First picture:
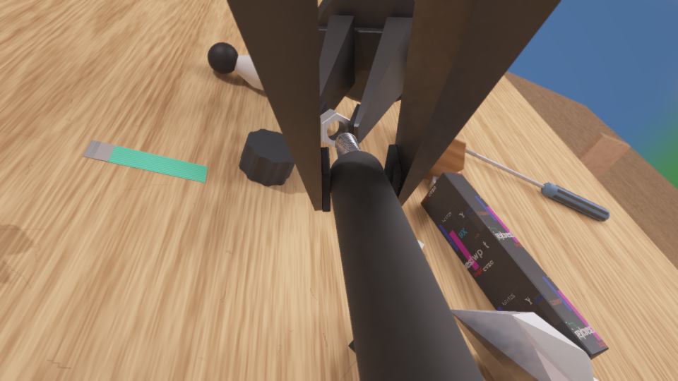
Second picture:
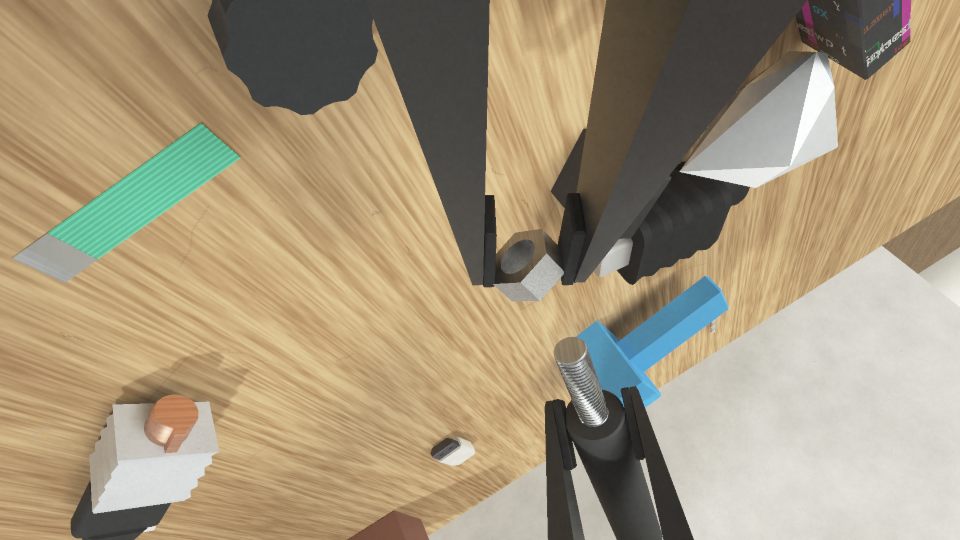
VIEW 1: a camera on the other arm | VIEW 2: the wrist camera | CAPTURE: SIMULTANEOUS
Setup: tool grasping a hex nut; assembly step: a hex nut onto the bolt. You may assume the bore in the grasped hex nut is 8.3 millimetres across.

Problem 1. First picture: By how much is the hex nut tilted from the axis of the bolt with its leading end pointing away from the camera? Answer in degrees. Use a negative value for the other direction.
6
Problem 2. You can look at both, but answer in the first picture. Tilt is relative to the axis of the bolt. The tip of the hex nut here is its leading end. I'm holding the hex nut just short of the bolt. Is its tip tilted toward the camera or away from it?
Away from the camera.
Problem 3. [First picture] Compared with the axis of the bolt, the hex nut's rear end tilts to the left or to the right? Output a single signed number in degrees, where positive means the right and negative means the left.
-19
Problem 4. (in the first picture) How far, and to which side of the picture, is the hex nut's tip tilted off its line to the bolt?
19° to the right
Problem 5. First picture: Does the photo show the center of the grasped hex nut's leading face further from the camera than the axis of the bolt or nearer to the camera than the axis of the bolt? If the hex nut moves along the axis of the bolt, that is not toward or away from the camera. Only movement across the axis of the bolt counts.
further
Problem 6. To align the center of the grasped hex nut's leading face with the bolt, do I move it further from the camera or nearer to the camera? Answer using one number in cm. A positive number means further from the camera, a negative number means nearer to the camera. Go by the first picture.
-0.23
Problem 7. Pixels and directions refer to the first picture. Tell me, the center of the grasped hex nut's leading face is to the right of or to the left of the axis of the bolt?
left
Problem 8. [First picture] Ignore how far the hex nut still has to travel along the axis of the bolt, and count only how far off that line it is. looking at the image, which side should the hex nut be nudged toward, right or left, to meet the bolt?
right
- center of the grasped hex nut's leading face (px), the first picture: (336, 130)
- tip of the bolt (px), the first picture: (345, 142)
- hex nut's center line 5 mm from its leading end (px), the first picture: (331, 127)
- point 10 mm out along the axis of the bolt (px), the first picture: (343, 134)
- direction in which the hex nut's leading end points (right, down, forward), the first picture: [0.41, 0.41, -0.82]
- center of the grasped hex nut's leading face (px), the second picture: (536, 275)
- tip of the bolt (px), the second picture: (569, 349)
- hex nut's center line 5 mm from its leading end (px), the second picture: (522, 261)
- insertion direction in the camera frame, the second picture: [0.32, 0.68, 0.66]
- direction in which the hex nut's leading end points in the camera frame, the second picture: [0.62, 0.56, 0.55]
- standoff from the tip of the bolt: 2.27 cm
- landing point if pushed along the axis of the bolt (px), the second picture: (562, 341)
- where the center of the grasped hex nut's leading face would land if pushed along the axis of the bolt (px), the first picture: (341, 150)
